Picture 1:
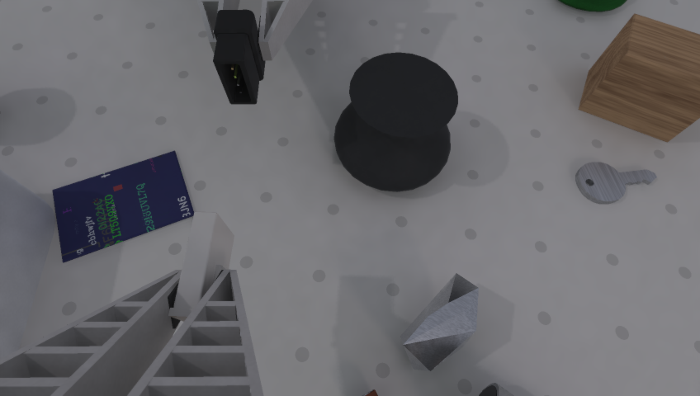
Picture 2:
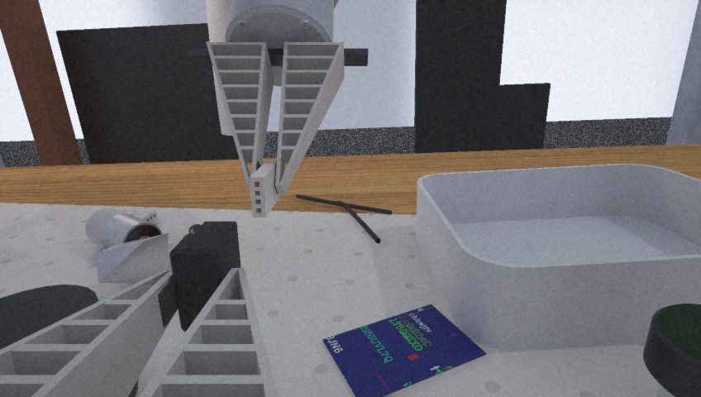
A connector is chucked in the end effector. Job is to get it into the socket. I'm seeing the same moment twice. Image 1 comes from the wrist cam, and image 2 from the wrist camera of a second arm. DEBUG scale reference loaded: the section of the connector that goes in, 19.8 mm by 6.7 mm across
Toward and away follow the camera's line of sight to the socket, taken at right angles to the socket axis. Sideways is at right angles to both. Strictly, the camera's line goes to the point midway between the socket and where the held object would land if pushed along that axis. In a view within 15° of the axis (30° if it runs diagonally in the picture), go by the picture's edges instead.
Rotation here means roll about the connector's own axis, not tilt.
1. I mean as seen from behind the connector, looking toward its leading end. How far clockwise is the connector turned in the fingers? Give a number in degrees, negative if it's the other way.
0
